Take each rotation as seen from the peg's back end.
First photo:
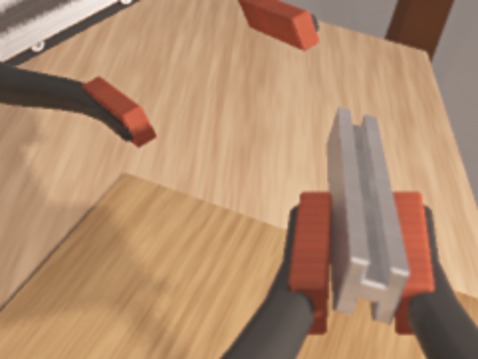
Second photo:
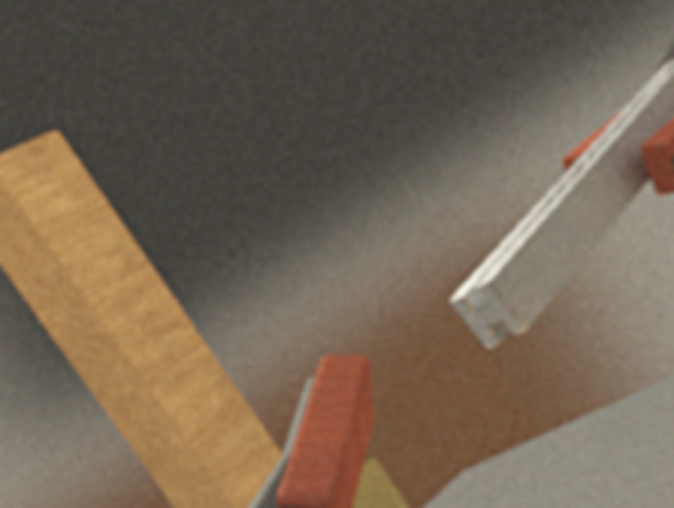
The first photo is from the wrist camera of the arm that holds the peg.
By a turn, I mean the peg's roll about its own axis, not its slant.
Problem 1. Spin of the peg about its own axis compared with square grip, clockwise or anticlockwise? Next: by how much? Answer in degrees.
Clockwise, 17 deg
